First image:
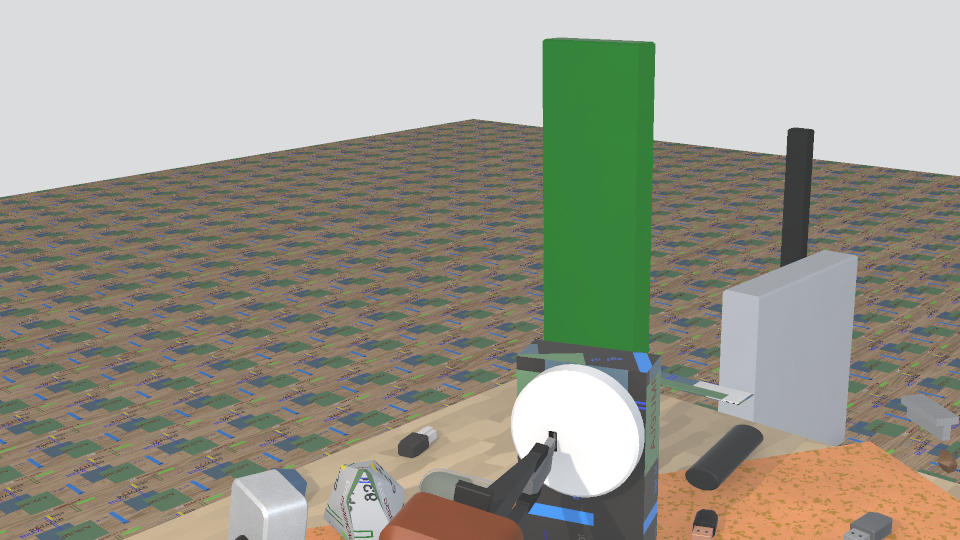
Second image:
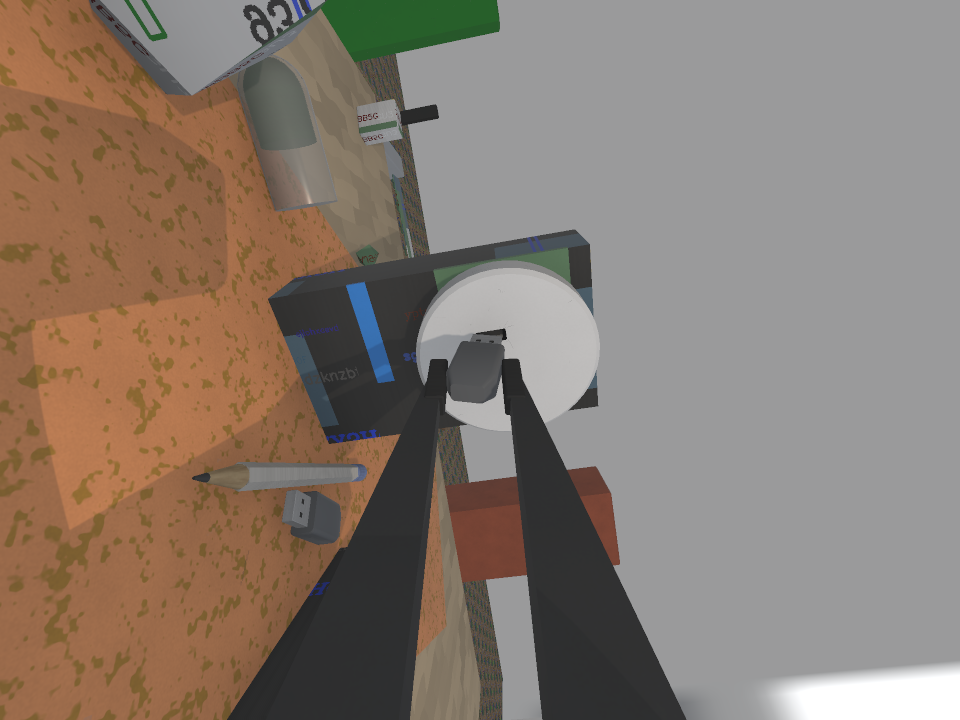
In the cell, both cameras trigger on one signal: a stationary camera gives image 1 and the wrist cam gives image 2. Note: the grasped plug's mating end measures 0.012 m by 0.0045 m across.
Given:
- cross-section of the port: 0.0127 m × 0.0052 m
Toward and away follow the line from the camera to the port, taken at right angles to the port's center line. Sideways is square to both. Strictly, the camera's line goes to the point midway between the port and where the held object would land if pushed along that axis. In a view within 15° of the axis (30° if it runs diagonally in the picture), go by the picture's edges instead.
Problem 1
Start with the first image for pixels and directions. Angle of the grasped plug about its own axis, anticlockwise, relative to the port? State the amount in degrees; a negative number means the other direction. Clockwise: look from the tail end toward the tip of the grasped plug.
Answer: -10
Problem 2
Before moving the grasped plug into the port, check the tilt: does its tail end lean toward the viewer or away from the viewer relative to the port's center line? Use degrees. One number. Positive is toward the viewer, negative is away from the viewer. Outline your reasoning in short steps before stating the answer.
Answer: Tip at (551, 445)
30 mm back along its center line: (533, 475)
If it were straight, that would be at (532, 466)
The difference has a component of 6.3 px away from the viewer
At about 1.5 px/mm, that's 6.3 / 1.5 = 4.2 mm
Its tail end leans asin(4.2 / 30) = 8° that way, so its tip points toward the viewer
=> -8
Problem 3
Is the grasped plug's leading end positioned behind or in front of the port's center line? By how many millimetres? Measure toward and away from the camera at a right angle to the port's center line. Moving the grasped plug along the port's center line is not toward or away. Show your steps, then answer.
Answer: The first image: tip at (551, 445), port at (552, 441)
The second image: tip at (487, 339), port at (491, 336)
Let g be the gap along the axis, d the offset away from the first image's camera, and s the offset to the right in the first image
s ≈ 1.0 mm
In the first image it looks 2.6 mm out along the axis: 0.52 g + 0.85 d = 2.6
In the second image it looks 1.2 mm out along the axis: 0.42 g - 0.47 d + 0.78 s = 1.2
Solving: g = 2.6 mm, d = 1.5 mm
=> 1.5 mm behind
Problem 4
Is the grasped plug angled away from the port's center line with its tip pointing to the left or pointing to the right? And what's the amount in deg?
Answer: 7° left
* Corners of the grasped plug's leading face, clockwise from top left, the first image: (548, 436), (555, 438), (553, 454), (546, 452)
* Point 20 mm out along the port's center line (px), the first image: (540, 455)
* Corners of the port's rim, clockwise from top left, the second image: (474, 333), (505, 328), (507, 339), (477, 344)
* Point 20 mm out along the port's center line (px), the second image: (492, 358)
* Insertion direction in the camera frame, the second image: [0.00, -0.46, 0.89]
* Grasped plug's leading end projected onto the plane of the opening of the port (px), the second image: (487, 336)
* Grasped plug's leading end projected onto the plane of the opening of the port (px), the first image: (552, 443)
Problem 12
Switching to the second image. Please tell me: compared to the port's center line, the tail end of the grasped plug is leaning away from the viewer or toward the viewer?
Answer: Away
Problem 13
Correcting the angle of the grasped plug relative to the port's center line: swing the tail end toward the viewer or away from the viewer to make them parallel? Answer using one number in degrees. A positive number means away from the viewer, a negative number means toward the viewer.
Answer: -2
